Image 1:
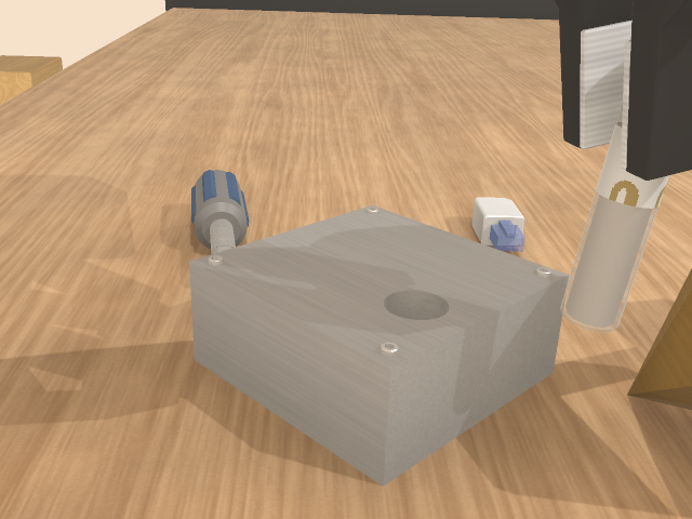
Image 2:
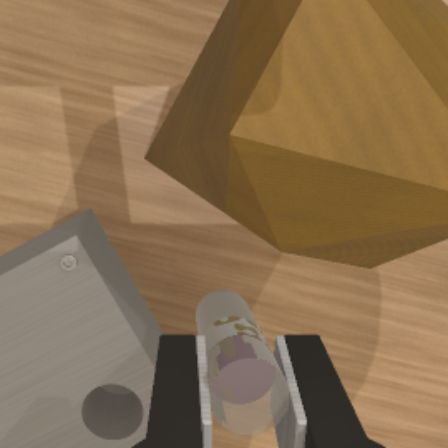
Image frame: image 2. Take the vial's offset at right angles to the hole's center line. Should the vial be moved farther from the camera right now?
Yes
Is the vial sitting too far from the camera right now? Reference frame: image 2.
No
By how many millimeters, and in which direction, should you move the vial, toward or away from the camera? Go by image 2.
33.3 mm away from the camera
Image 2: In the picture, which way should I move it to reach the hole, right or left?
left
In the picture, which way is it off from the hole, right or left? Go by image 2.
right
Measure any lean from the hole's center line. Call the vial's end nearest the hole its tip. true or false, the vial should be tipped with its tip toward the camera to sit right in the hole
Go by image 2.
true
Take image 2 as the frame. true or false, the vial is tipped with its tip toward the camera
false
